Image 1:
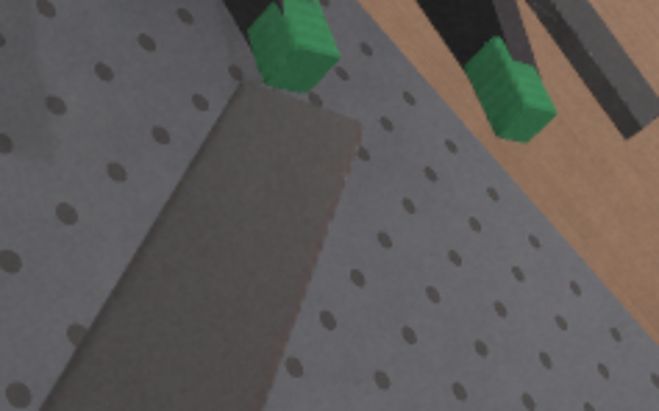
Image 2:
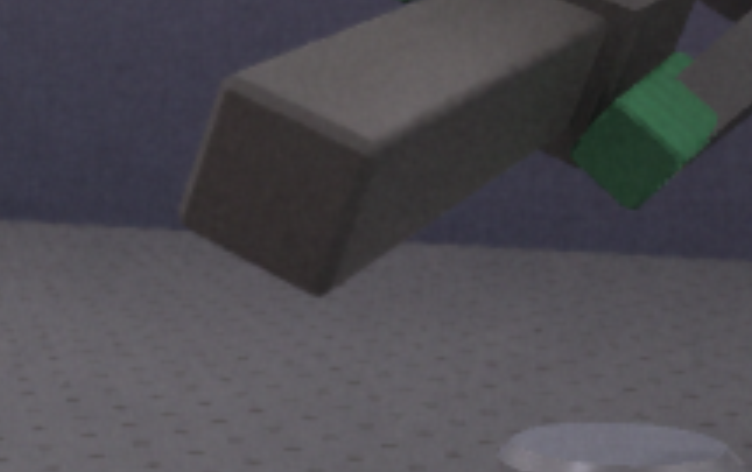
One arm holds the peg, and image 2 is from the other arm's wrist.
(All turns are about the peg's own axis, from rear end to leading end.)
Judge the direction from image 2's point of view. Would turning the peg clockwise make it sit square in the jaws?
yes
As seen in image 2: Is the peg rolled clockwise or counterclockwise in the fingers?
counterclockwise
